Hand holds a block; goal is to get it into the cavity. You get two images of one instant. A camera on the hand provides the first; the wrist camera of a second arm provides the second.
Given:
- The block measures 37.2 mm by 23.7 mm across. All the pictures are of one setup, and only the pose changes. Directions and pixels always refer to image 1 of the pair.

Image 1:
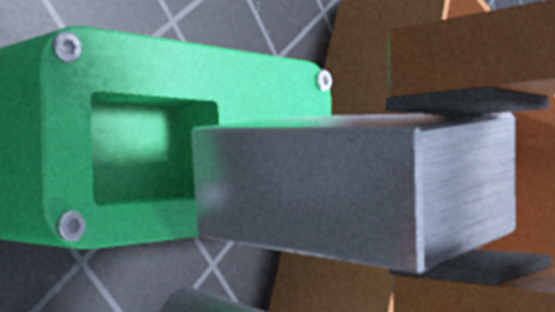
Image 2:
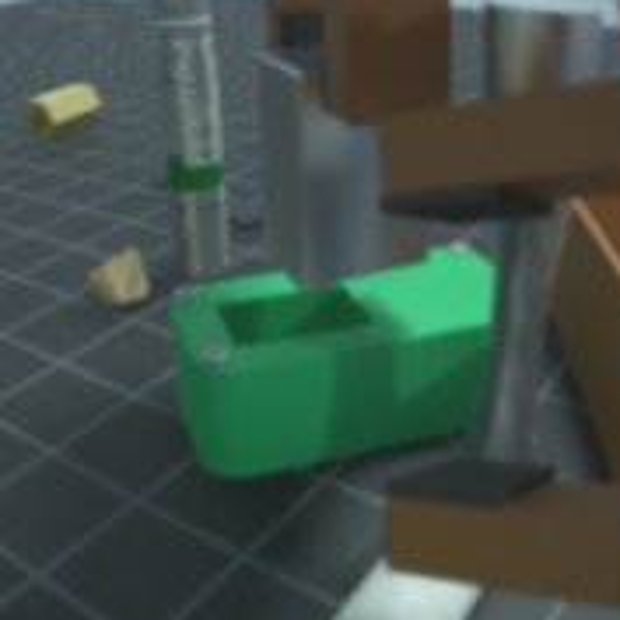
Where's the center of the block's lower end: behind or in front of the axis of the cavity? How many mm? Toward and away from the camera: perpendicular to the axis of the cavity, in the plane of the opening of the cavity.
Behind, 12.6 mm
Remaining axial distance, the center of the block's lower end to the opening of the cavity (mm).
17.2 mm

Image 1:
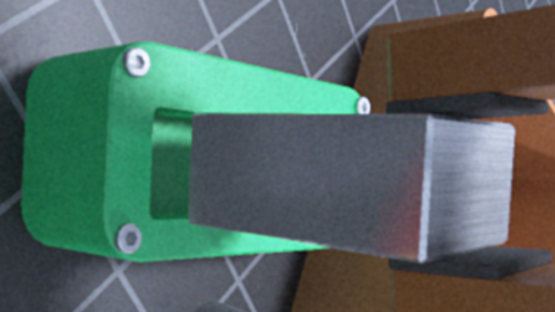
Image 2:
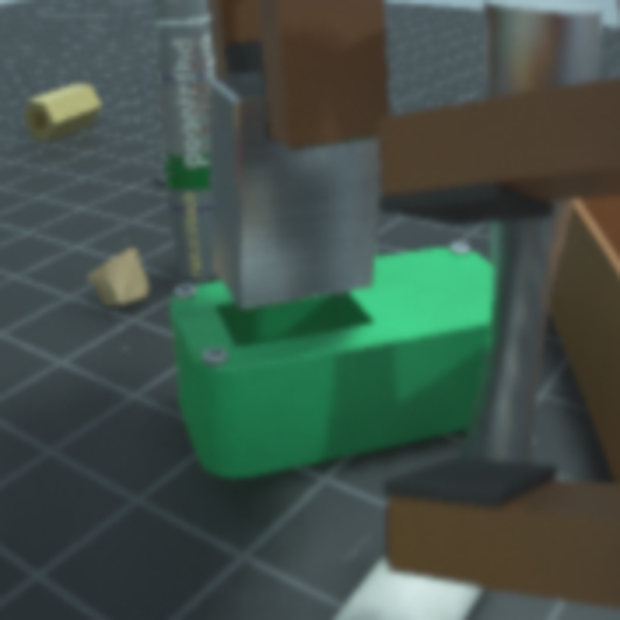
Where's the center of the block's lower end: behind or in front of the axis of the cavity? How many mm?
In front, 0.1 mm
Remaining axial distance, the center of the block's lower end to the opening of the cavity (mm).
10.5 mm

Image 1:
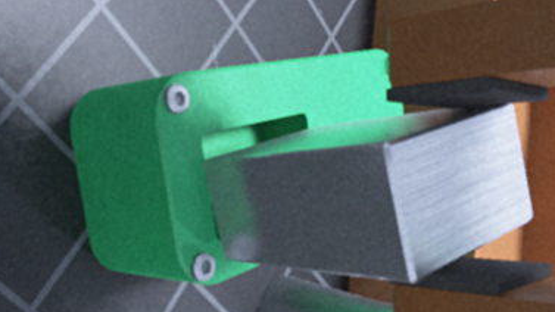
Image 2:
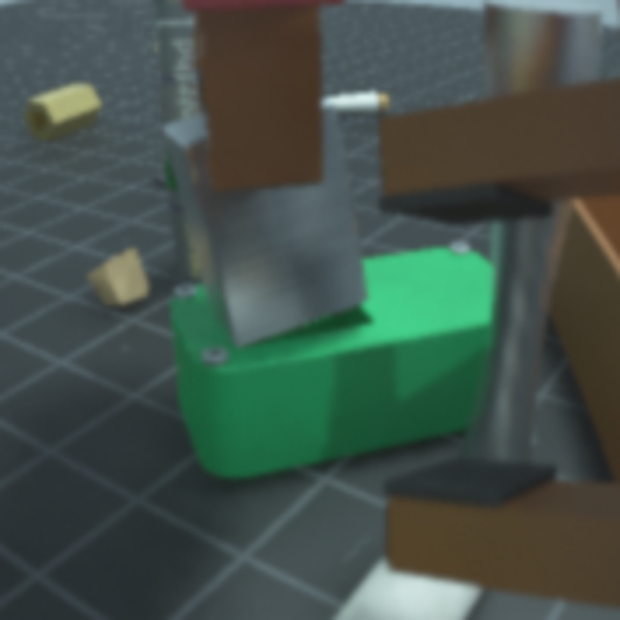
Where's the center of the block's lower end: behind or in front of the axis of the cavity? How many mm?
In front, 1.5 mm
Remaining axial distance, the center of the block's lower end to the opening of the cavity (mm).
4.2 mm

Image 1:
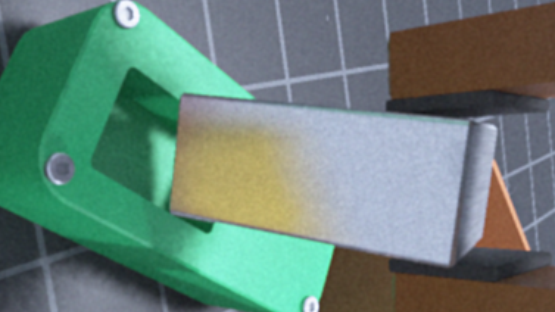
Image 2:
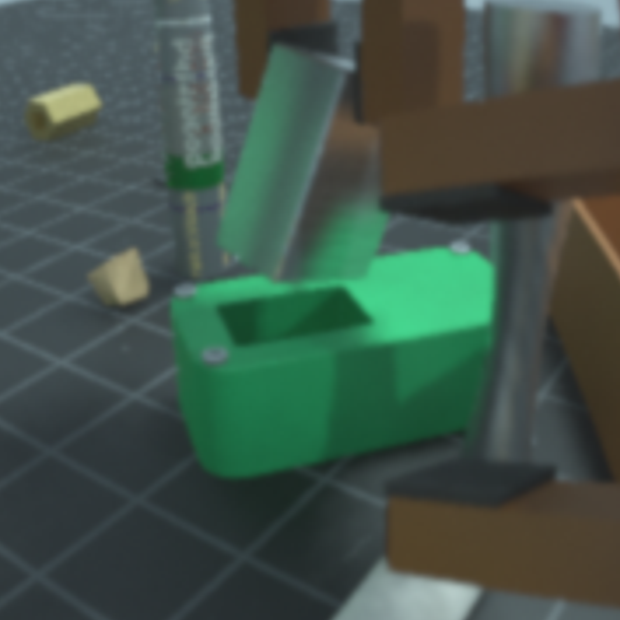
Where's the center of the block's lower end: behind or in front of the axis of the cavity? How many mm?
0.0 mm
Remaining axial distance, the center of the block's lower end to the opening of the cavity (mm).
15.3 mm

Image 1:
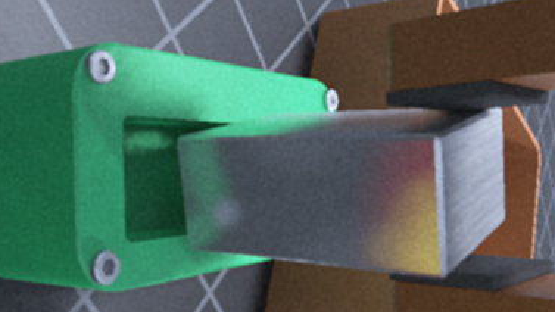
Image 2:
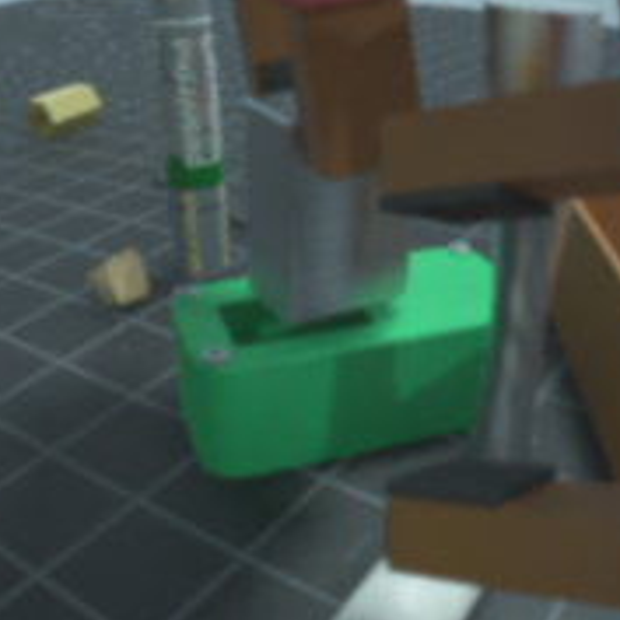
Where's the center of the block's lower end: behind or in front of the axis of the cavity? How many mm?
Behind, 9.8 mm
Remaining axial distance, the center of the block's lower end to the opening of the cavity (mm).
4.8 mm

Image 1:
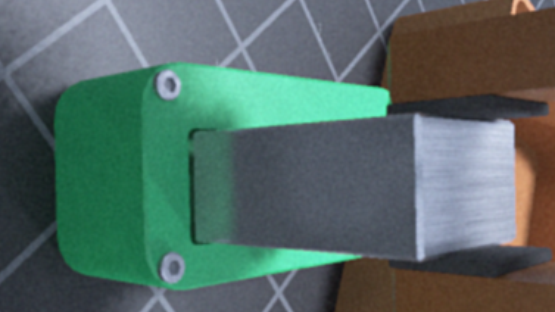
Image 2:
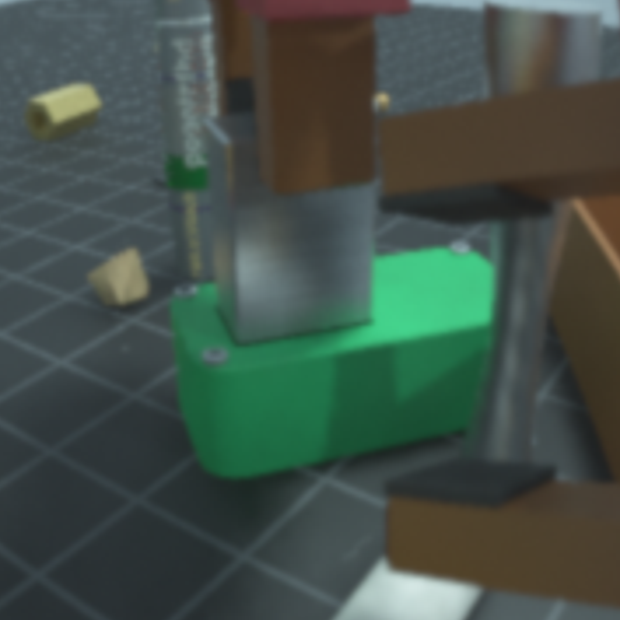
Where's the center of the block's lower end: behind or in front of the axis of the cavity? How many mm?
0.0 mm
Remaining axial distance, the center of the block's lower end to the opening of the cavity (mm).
0.1 mm
